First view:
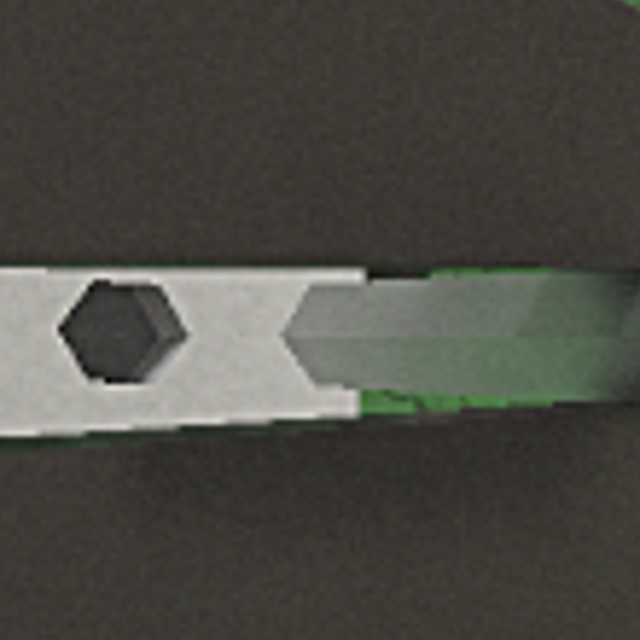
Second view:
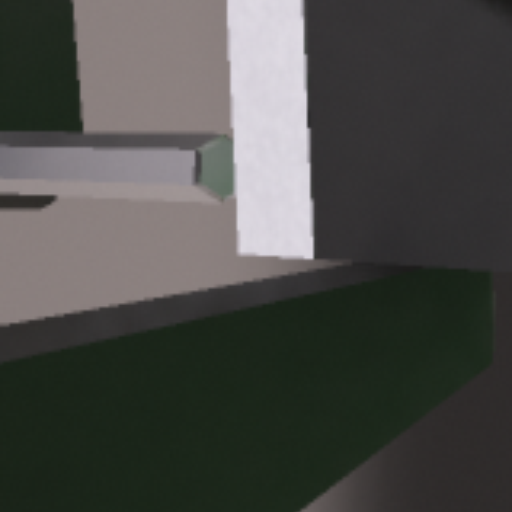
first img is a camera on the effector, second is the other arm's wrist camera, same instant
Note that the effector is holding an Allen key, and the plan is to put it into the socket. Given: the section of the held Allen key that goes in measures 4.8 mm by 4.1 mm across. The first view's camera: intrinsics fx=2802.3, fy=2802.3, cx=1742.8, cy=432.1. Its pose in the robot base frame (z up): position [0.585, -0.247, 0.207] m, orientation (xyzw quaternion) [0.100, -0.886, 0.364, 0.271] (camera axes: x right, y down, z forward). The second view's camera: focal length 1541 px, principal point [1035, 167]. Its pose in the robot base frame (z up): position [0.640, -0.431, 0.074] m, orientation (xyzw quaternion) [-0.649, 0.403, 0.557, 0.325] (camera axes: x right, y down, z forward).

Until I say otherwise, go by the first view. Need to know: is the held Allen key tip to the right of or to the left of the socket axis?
right

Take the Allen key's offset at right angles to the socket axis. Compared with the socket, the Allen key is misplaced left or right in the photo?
Right

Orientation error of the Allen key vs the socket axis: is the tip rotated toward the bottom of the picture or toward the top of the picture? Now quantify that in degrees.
0 degrees

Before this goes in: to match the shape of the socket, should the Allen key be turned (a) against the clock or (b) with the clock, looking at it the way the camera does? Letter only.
b

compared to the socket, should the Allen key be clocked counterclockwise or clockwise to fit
clockwise
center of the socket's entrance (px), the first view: [124, 332]
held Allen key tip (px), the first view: [342, 334]
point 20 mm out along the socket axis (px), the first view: [240, 332]
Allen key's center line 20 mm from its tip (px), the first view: [501, 334]
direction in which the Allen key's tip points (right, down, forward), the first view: [-0.66, -0.03, 0.76]
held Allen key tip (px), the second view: [225, 168]
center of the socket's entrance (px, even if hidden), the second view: [362, 92]
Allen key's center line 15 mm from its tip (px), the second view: [95, 164]
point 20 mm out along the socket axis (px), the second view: [170, 93]
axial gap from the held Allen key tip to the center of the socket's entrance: 13.8 mm
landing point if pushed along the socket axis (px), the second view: [362, 172]
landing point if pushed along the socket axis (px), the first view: [256, 334]
